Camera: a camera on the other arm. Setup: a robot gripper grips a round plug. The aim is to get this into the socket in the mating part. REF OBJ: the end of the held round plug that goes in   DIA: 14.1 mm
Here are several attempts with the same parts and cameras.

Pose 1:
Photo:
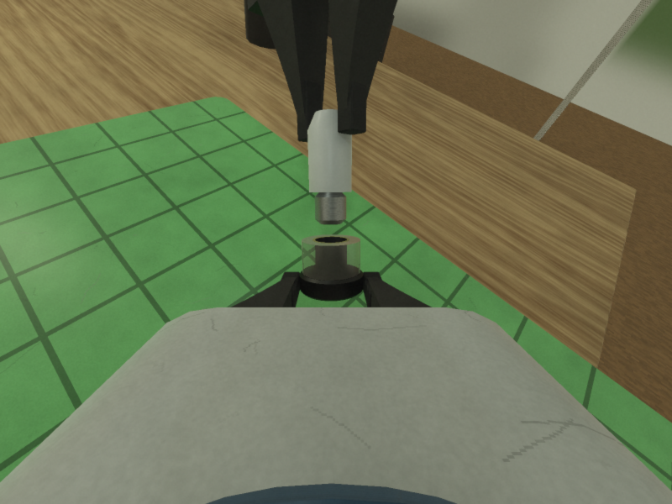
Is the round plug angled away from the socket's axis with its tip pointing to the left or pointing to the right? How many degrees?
0°

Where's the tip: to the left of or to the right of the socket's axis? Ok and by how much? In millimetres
0.0 mm
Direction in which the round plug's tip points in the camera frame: [0.01, 0.98, 0.22]
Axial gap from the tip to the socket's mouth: 7.5 mm

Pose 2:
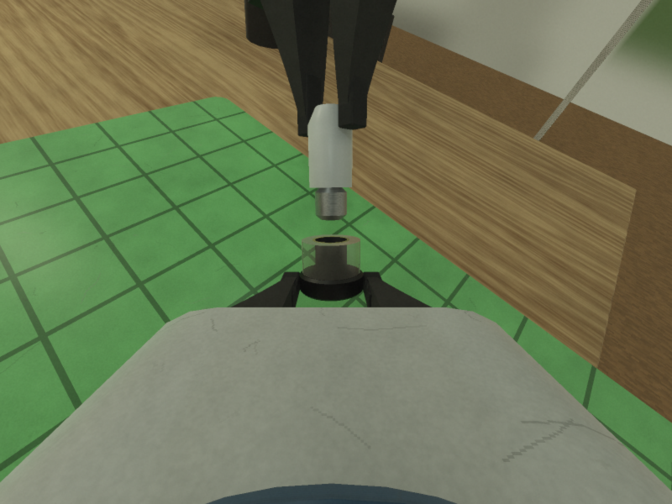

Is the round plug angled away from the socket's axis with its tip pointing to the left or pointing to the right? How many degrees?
0°

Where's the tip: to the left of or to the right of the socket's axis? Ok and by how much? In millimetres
0.2 mm right
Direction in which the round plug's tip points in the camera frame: [0.01, 0.98, 0.22]
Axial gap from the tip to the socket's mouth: 9.5 mm

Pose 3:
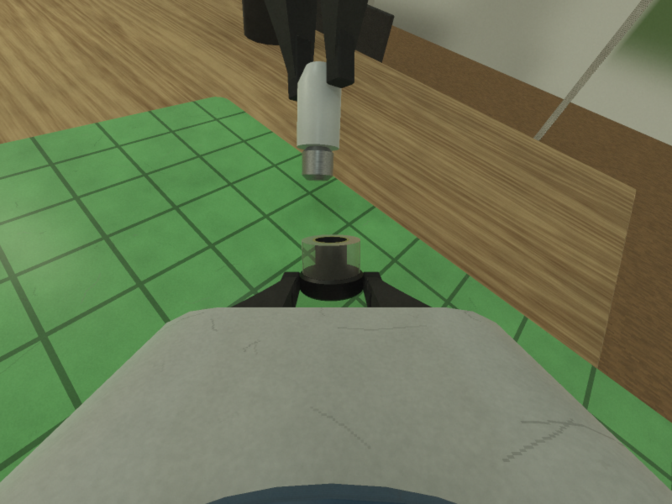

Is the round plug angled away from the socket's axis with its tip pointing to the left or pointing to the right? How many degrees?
3° left

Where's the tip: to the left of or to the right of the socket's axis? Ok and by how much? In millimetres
5.8 mm left
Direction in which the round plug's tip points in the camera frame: [-0.04, 0.98, 0.18]
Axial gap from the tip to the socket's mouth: 26.6 mm

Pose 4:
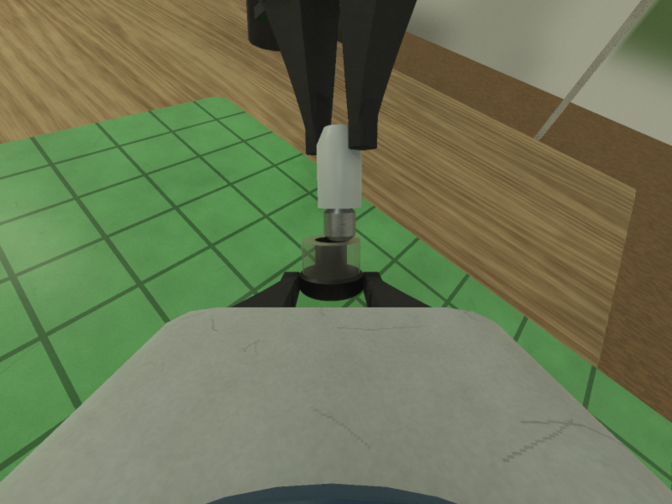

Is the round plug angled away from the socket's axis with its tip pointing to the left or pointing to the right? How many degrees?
0°

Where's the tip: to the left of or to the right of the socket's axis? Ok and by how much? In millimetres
4.0 mm right
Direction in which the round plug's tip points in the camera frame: [0.02, 0.98, 0.21]
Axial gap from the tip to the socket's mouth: 1.0 mm

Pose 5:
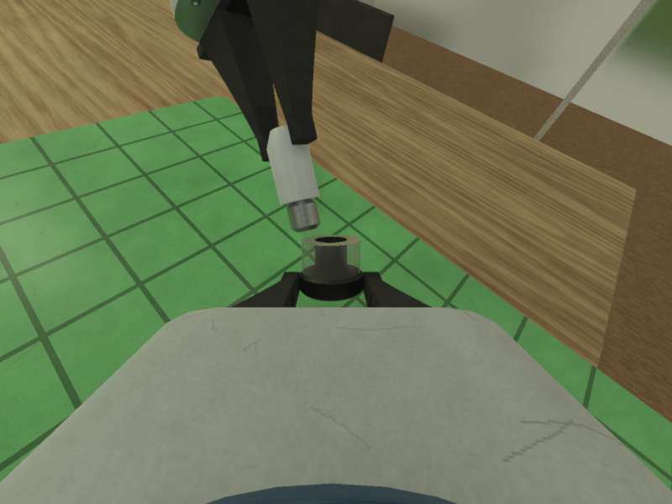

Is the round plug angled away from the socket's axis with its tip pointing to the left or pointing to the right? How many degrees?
12° right

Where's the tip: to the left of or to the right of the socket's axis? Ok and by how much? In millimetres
11.0 mm left
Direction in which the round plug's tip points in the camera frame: [0.22, 0.97, 0.14]
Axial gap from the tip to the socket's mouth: 3.8 mm

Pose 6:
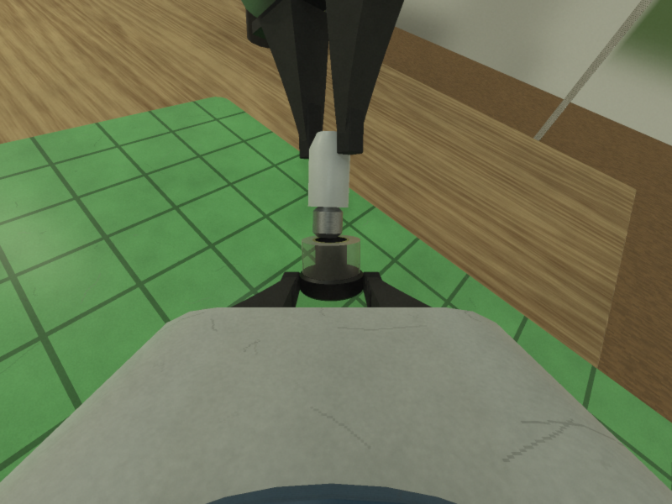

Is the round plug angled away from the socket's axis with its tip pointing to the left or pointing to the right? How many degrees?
2° left

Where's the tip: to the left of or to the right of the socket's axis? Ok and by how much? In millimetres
1.7 mm left
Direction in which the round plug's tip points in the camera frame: [-0.03, 0.99, 0.14]
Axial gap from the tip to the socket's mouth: 0.6 mm
